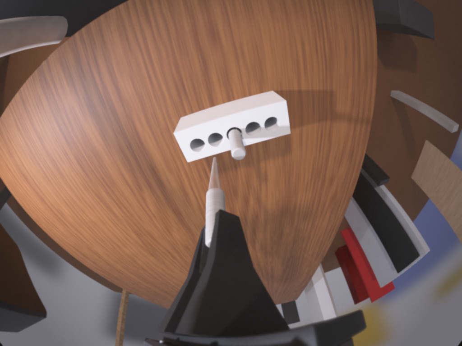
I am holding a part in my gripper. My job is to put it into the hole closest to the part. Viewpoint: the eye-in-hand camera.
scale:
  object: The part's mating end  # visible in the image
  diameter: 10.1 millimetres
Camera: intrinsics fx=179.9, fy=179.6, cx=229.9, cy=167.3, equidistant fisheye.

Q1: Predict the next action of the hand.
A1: It's lined up and straight, so push it straight in.
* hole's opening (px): (215, 139)
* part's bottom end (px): (214, 157)
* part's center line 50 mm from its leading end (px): (215, 200)
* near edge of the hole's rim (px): (215, 132)
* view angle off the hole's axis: 27 deg
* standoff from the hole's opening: 34.4 mm
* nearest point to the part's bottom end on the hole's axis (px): (216, 158)
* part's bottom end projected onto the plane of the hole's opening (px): (214, 139)
